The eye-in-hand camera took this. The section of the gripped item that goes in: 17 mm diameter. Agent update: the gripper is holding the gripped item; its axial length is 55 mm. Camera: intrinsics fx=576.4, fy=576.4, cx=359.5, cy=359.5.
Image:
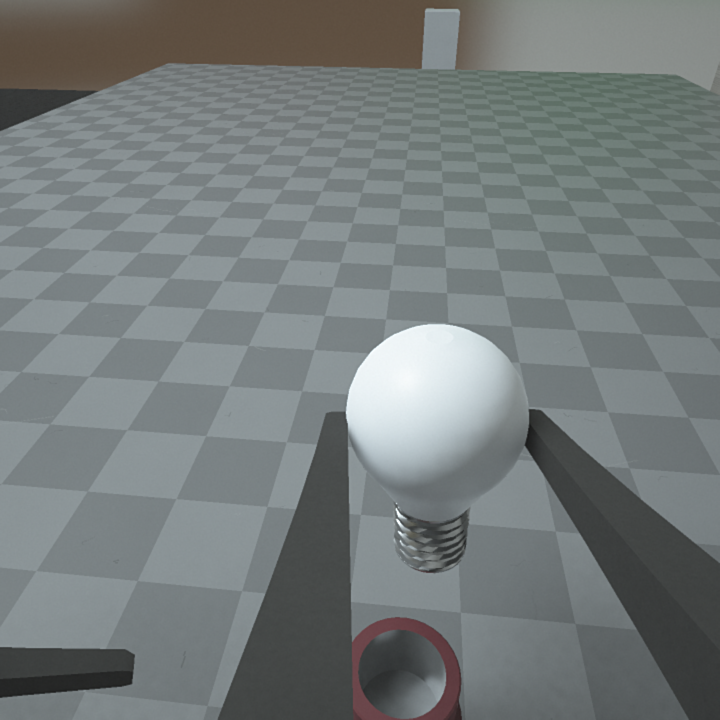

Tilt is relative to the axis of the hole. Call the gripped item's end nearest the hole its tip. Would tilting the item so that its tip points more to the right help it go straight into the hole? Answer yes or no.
no
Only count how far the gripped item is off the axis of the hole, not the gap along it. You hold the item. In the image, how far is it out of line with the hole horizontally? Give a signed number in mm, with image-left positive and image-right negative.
-3.0 mm
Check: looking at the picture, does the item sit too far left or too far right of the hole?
Too far right
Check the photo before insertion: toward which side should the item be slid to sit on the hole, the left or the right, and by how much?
The left, 3.0 mm
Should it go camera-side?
Yes.
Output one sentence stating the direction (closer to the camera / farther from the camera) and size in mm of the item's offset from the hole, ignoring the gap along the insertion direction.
The item is 26.0 mm farther from the camera.
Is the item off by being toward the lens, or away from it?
Away from the lens, 26.0 mm.
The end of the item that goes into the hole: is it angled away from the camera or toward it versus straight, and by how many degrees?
Toward the camera, 2.6°
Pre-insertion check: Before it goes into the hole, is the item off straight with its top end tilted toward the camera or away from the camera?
Its top end is tilted 2.6° away from the camera.
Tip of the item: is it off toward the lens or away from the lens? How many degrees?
Toward the lens, 2.6°
